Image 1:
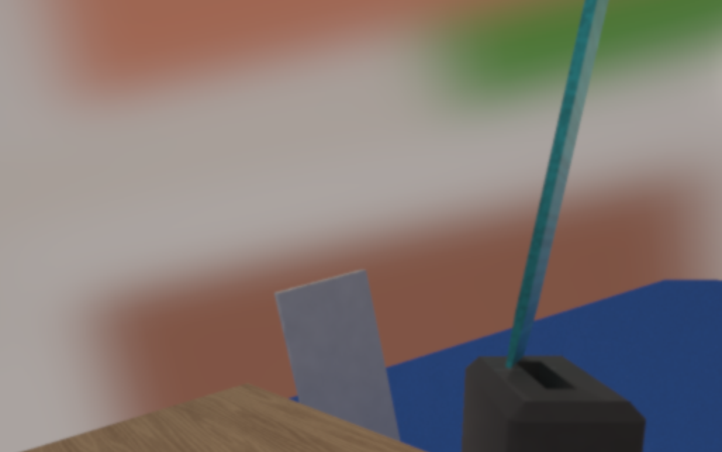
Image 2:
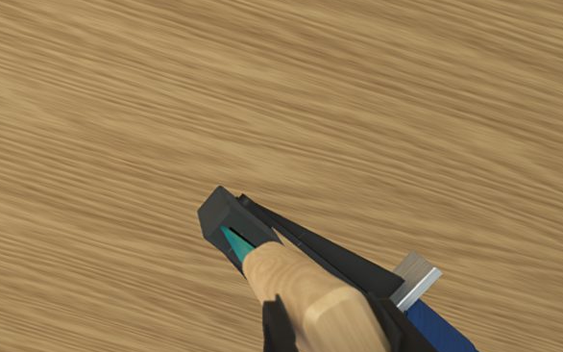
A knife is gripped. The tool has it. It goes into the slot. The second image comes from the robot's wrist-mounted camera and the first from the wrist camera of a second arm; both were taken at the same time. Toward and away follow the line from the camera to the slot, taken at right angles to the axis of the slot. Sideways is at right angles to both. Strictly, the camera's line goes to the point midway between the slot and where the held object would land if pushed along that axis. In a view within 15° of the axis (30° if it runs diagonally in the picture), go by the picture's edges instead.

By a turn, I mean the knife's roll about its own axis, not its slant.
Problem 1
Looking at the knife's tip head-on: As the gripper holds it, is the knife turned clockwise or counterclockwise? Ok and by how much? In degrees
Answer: Clockwise, 29 deg
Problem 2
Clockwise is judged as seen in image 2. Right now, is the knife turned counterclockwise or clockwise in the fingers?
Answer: Counterclockwise
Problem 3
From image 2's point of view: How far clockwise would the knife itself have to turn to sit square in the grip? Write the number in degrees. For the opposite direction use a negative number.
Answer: +29
